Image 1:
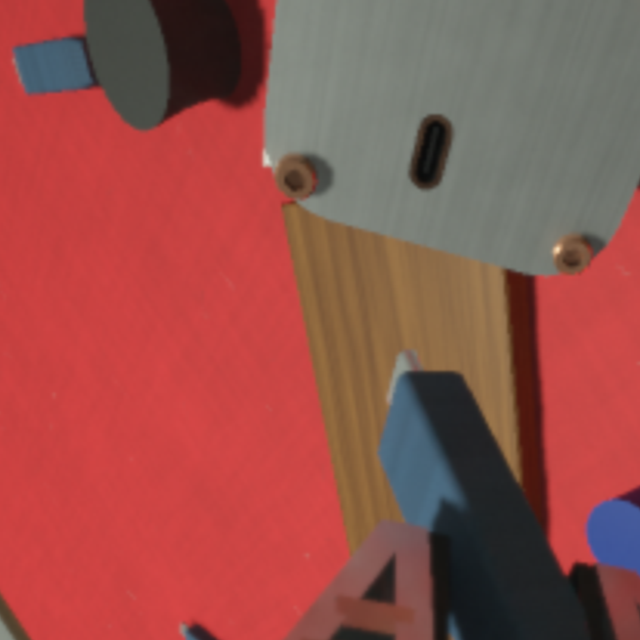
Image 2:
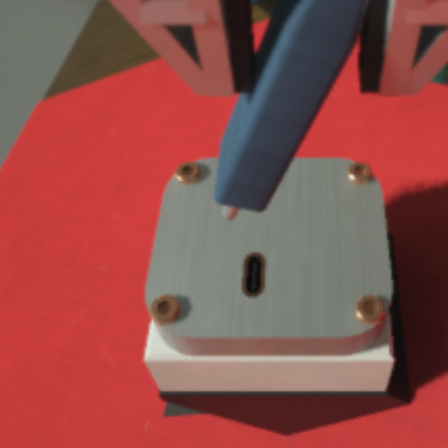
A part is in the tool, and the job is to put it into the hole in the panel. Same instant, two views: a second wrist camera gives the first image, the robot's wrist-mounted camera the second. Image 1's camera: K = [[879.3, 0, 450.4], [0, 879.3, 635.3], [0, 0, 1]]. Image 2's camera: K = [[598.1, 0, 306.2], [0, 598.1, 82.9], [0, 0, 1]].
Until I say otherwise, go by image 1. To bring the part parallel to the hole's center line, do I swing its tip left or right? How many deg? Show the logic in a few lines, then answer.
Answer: Tip at x=401, y=376
30 mm back along its center line: x=483, y=557
If it were straight, that would be at x=387, y=555
The difference has a component of 96.9 px right
At about 9.62 px/mm, that's 96.9 / 9.62 = 10.1 mm
Its tail end leans asin(10.1 / 30) = 20° that way, so its tip points left
Final answer: right, 20 deg
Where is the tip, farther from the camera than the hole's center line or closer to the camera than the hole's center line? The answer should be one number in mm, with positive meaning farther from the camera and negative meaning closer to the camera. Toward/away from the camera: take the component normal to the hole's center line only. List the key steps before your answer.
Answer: Image 1: tip at x=401, y=376, hole at x=430, y=153
Image 2: tip at x=230, y=199, hole at x=253, y=274
Let g be the gap along the axis, d the offset away from image 1's camera, and s the offset to the right in image 1
s ≈ -2.0 mm
In image 1 it looks 24.4 mm out along the axis: 0.4 g + 0.92 d + 0.02 s = 24.4
In image 2 it looks 12.3 mm out along the axis: 0.45 g - 0.89 d - 0.01 s = 12.3
Solving: g = 42.9 mm, d = 7.9 mm
Final answer: 7.9
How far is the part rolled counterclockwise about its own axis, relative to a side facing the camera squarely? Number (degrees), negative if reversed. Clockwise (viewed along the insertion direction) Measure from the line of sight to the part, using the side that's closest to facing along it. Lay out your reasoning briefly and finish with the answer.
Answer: Across its tip, its midline runs from x=391, y=376 to x=410, y=376
Square to the camera, that would run from x=391, y=381 to x=410, y=372
So it's rolled about 33° clockwise
Final answer: -33
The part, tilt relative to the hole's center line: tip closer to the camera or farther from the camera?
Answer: closer
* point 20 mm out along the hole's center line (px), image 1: x=427, y=222
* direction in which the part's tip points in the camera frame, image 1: [-0.32, -0.79, 0.52]
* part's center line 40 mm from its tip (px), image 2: x=314, y=19
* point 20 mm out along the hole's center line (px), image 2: x=247, y=228
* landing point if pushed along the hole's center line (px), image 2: x=249, y=309
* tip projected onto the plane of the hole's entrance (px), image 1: x=413, y=204
